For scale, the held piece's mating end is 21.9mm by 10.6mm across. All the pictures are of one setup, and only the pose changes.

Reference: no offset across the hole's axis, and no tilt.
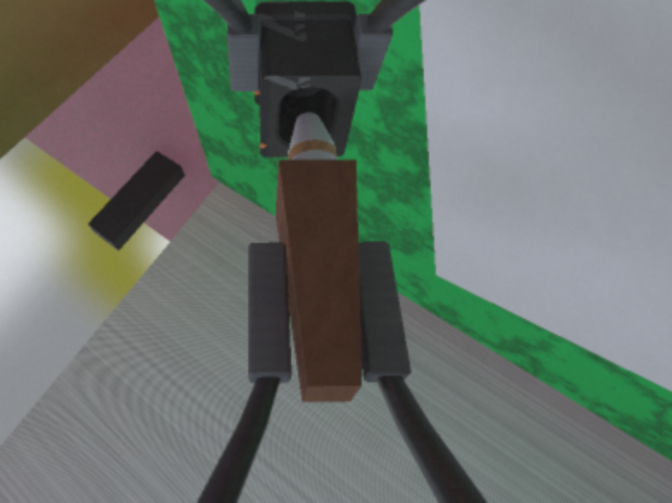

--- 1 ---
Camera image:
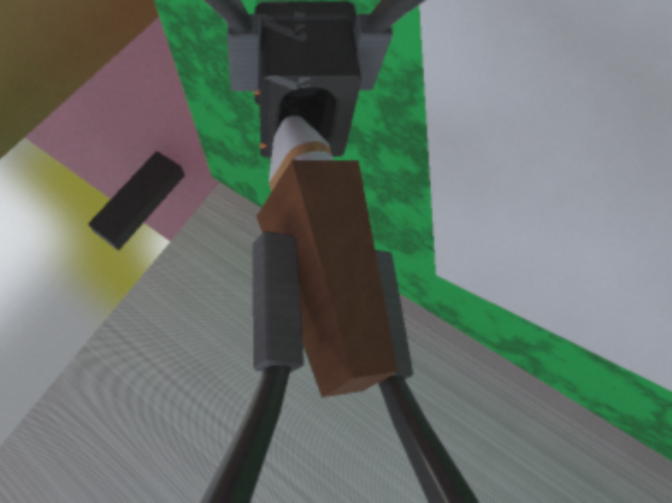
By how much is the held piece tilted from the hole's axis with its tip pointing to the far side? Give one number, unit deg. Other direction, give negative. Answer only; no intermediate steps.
-1

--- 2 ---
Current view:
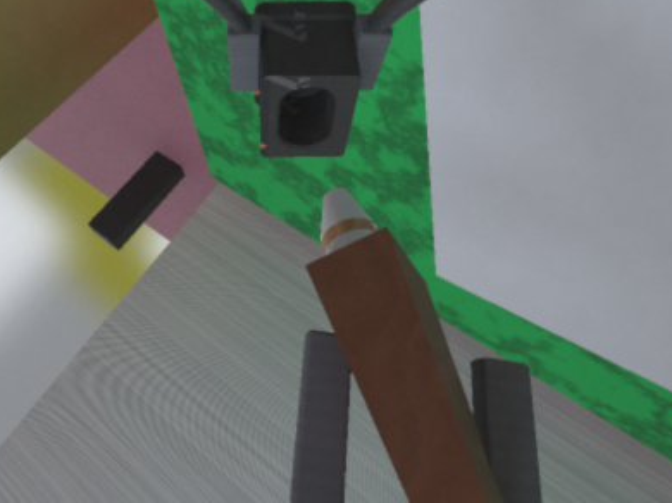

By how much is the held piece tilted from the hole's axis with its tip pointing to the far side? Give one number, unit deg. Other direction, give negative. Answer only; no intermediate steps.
+9

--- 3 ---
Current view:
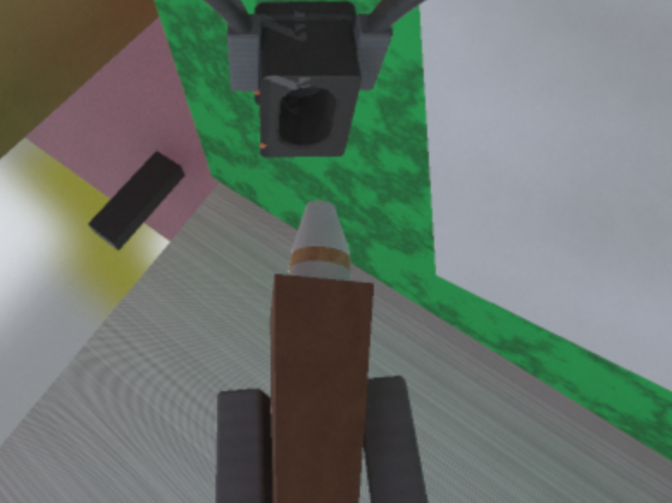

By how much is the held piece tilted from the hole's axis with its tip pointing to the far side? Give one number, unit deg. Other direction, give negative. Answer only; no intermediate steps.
-1

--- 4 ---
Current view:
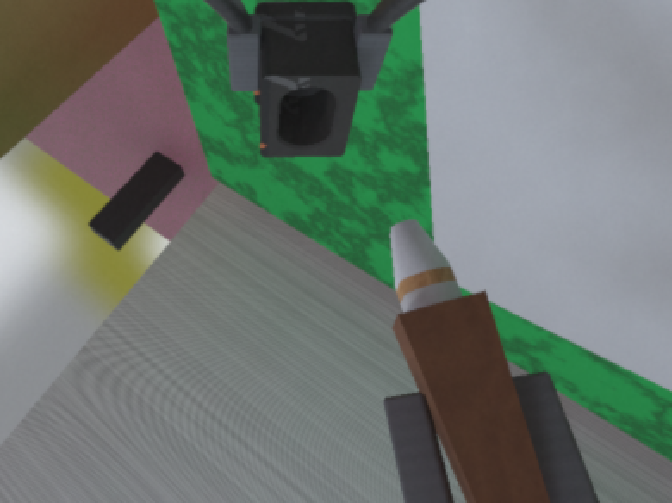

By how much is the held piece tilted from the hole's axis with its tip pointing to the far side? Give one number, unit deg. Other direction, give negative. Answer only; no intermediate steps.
-10

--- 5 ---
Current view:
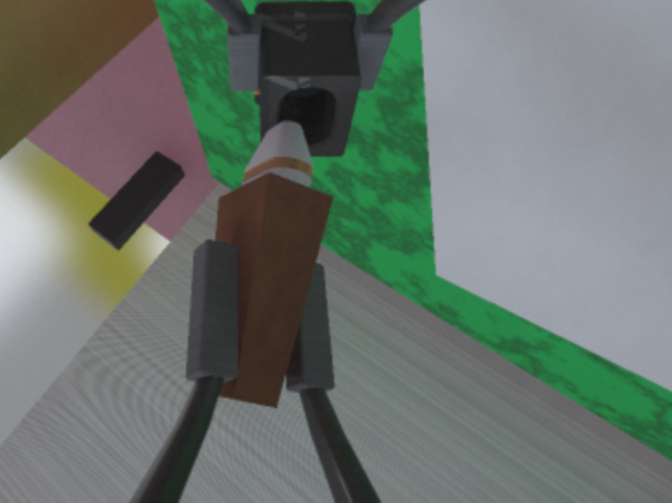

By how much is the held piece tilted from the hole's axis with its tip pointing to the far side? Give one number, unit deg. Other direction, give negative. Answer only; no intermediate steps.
-8

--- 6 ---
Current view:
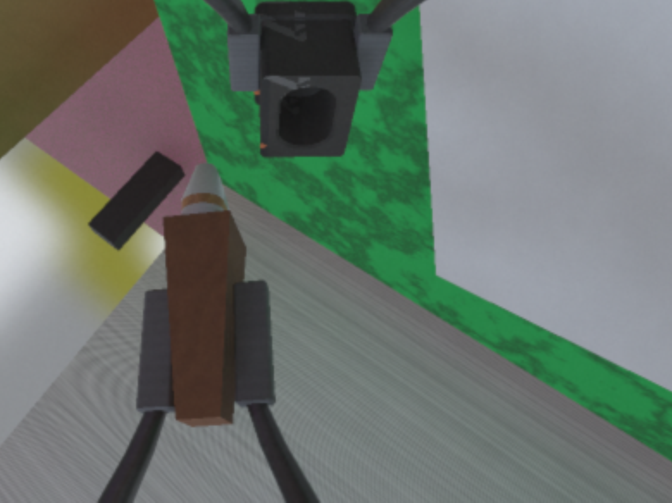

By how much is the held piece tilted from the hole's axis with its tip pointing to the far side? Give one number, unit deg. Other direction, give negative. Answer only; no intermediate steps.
-2

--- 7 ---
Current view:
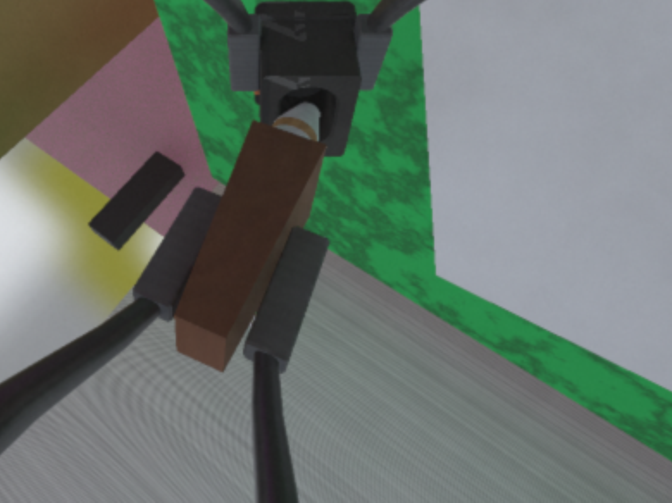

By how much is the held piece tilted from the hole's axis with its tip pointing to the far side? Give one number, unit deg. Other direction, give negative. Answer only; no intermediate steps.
+13
